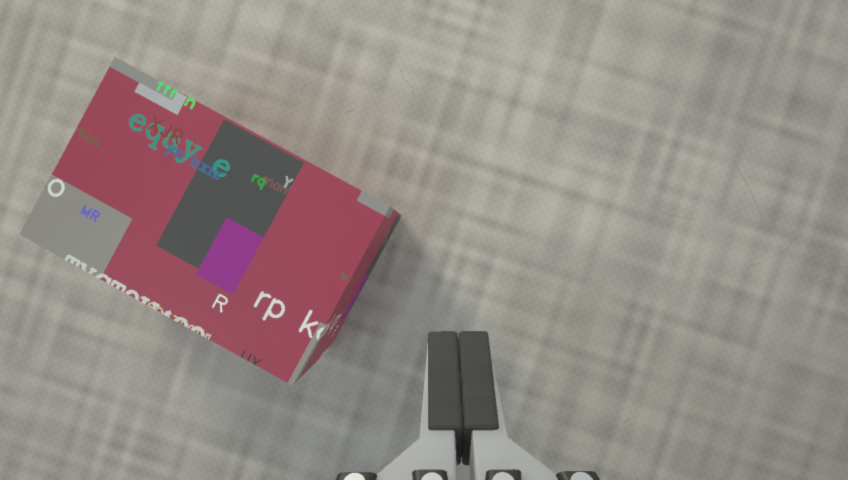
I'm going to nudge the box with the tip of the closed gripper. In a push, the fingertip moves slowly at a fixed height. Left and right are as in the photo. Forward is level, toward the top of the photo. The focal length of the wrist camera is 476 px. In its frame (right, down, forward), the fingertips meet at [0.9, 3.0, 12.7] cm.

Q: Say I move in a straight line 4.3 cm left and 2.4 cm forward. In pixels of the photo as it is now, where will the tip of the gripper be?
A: [298, 263]

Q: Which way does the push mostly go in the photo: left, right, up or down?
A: left

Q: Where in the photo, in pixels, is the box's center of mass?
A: [238, 223]

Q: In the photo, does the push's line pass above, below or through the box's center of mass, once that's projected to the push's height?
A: Through it

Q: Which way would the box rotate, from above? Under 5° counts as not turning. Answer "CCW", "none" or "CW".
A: none
